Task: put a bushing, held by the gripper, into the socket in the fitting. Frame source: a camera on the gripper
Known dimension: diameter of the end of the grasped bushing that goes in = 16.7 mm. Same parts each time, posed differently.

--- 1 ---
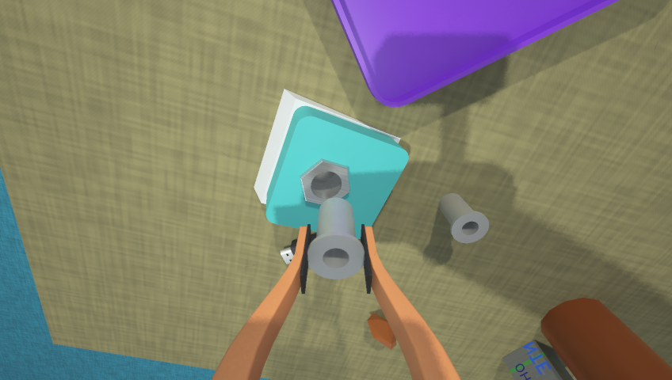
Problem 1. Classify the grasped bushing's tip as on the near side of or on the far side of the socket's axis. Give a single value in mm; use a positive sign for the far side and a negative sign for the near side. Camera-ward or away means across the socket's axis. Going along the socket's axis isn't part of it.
2
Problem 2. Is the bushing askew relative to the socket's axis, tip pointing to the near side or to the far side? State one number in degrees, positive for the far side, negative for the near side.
5.2
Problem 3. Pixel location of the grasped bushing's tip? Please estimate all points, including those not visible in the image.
(336, 212)
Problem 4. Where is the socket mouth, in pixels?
(326, 185)
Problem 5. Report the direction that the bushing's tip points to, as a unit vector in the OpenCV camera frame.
[0.00, -0.48, 0.88]

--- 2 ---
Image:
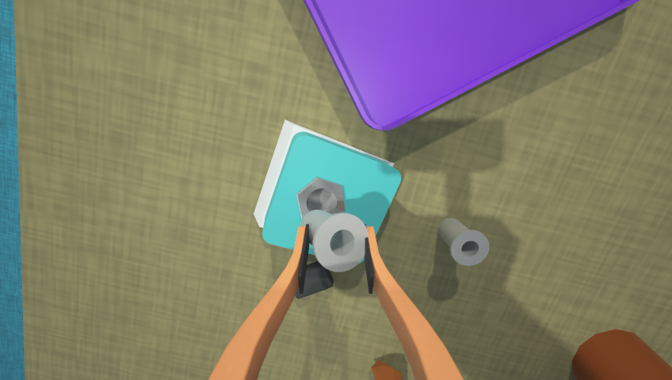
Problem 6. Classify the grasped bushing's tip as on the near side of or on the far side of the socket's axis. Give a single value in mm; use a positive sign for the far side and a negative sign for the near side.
2
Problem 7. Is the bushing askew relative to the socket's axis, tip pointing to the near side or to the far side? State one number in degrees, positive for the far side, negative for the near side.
9.5
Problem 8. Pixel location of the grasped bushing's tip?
(316, 226)
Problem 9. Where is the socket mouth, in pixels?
(321, 202)
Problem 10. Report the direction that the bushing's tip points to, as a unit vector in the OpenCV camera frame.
[-0.37, -0.07, 0.92]

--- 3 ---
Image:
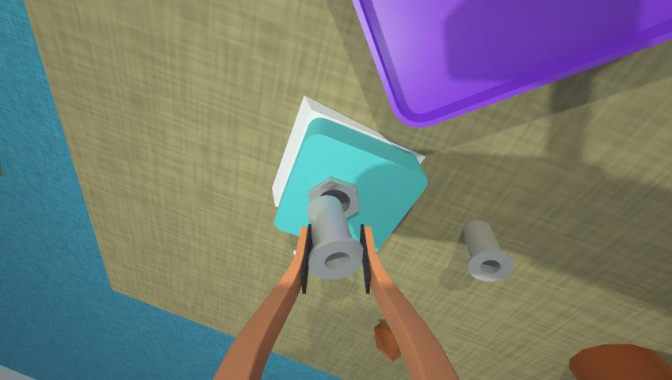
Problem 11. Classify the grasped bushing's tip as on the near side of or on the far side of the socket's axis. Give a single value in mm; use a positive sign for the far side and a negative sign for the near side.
-7
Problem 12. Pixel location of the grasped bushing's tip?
(324, 209)
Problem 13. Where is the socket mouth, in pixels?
(334, 202)
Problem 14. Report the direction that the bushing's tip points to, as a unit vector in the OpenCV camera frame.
[-0.19, -0.58, 0.79]

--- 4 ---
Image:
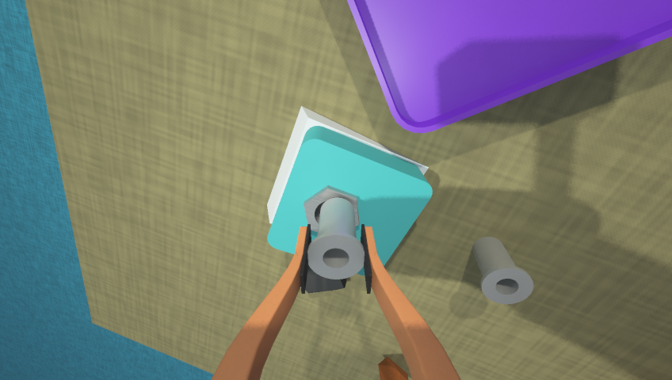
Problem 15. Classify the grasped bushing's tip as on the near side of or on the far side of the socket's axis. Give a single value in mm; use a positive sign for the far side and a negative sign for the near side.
-3
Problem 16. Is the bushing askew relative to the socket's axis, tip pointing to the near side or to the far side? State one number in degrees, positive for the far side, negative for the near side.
0.0
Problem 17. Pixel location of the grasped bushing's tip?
(337, 212)
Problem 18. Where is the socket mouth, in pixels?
(332, 215)
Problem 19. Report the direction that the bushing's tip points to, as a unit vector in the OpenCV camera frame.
[0.02, -0.48, 0.88]

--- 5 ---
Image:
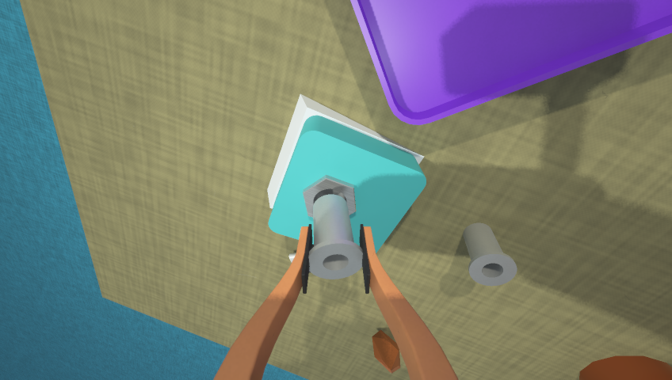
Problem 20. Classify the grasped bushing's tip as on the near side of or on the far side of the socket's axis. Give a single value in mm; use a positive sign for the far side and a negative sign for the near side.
-4
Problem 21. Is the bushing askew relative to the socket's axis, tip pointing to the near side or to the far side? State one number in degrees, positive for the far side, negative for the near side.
-4.4
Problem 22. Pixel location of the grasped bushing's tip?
(330, 207)
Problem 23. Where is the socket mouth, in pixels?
(330, 202)
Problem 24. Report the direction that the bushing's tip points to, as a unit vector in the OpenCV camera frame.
[-0.08, -0.62, 0.78]

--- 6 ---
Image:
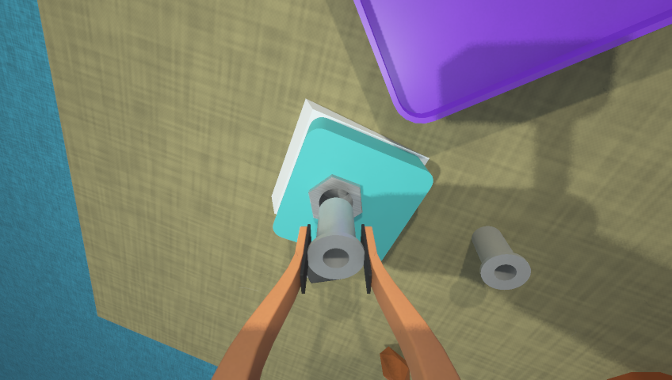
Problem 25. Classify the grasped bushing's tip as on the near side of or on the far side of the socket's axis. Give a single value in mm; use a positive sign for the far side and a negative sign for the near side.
0
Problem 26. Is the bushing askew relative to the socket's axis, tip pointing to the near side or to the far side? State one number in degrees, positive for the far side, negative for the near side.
0.0
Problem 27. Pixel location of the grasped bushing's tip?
(336, 212)
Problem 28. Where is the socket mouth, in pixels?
(336, 203)
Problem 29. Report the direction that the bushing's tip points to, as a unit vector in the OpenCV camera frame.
[0.00, -0.48, 0.88]

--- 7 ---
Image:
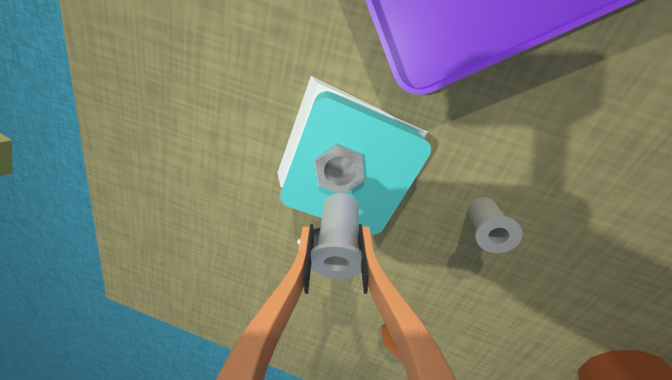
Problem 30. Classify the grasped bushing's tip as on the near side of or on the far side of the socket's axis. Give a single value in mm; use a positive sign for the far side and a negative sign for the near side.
7
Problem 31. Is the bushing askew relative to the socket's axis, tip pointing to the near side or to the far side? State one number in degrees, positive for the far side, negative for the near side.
-13.2
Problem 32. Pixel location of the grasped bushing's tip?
(341, 206)
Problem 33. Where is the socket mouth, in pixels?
(339, 171)
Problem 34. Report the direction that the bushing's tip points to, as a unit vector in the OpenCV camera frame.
[0.07, -0.67, 0.74]

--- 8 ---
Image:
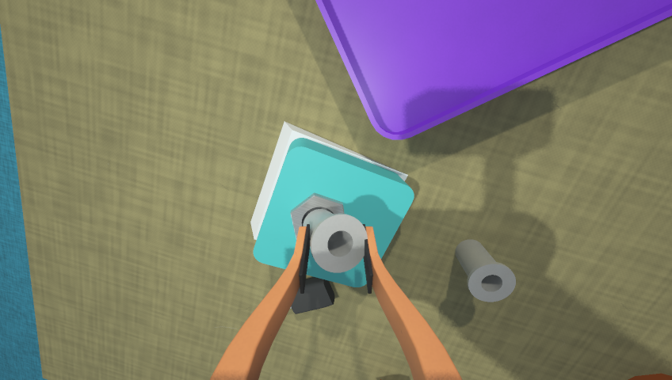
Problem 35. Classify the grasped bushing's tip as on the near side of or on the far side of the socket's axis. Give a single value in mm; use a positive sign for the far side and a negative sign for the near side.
0
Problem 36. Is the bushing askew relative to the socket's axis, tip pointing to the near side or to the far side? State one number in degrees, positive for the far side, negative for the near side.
15.8
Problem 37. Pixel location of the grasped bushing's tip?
(319, 225)
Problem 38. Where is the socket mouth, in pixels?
(319, 222)
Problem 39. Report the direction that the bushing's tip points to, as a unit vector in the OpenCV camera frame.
[-0.31, -0.09, 0.95]
